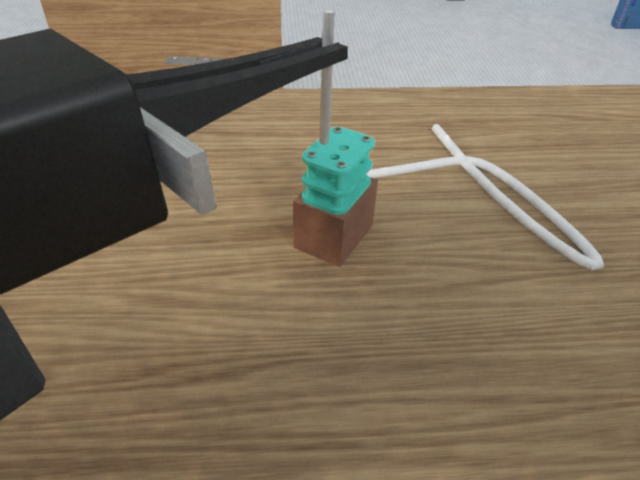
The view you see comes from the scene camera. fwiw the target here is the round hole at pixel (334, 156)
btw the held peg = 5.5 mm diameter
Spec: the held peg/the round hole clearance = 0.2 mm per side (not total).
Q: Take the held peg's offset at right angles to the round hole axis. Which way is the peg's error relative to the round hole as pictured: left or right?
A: Left
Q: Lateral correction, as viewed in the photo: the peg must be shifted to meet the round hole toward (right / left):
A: Right
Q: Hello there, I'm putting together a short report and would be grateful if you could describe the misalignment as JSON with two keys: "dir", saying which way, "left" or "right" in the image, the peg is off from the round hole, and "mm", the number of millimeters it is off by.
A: {"dir": "left", "mm": 6}
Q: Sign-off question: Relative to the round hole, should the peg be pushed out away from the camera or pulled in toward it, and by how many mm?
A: In toward the camera, 2 mm
